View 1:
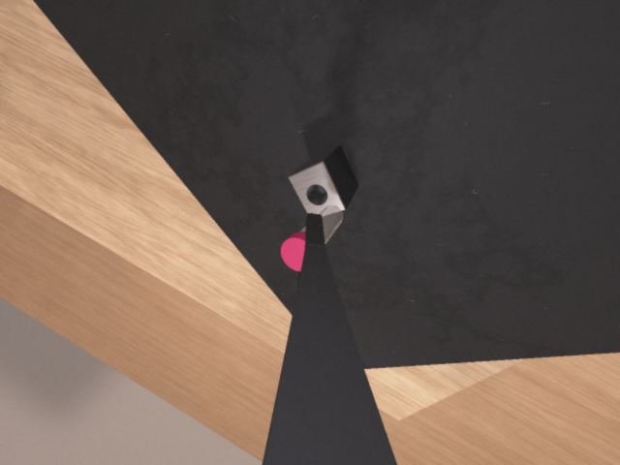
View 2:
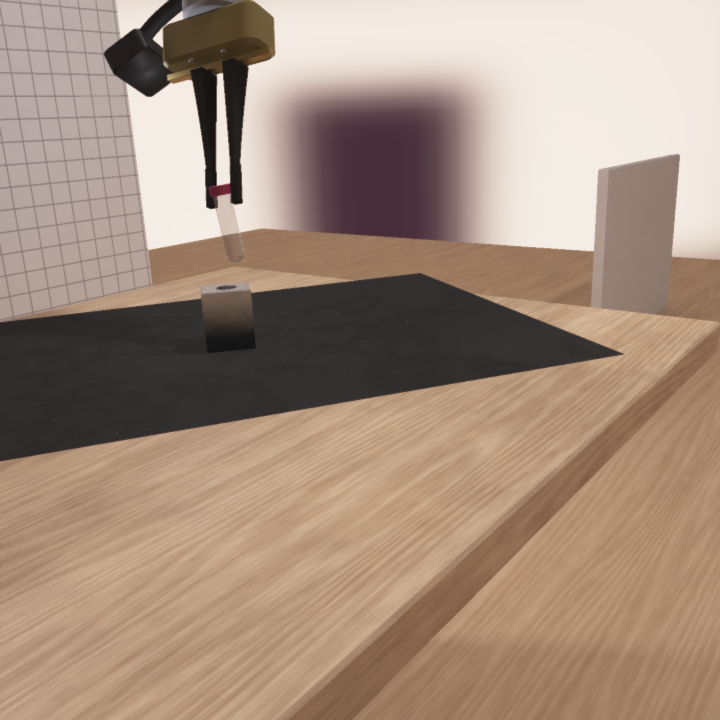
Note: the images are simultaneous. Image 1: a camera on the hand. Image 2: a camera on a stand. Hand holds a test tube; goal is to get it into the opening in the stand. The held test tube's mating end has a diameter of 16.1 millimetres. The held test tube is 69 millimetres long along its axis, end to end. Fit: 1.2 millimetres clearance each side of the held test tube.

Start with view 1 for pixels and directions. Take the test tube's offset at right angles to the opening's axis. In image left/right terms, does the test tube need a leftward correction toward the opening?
Yes

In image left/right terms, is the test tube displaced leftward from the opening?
No

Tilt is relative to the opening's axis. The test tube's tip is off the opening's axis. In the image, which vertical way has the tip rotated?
Down

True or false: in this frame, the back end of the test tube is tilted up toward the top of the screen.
True

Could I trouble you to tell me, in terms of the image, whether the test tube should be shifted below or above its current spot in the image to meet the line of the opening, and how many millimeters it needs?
Above, 3.1 mm

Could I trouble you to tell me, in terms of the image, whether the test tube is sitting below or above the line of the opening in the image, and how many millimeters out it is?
Below, 3.1 mm

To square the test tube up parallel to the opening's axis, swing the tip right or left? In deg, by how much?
1° left

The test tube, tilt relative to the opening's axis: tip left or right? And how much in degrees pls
1° right
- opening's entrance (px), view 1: (316, 195)
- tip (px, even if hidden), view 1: (334, 213)
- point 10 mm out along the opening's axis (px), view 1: (312, 200)
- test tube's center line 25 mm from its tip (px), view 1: (324, 224)
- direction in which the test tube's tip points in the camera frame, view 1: [0.36, -0.38, 0.85]
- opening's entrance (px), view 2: (226, 287)
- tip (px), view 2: (237, 261)
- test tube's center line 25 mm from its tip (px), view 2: (231, 234)
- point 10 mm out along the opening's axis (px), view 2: (225, 276)
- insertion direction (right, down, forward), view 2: [0.04, 0.95, 0.30]
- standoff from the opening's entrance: 19.3 mm
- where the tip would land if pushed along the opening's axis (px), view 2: (239, 282)
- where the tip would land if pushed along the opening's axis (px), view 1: (341, 202)

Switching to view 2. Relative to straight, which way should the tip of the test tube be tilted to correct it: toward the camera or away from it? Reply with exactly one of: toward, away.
away

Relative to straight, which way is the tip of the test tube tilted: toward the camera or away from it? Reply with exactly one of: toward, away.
toward
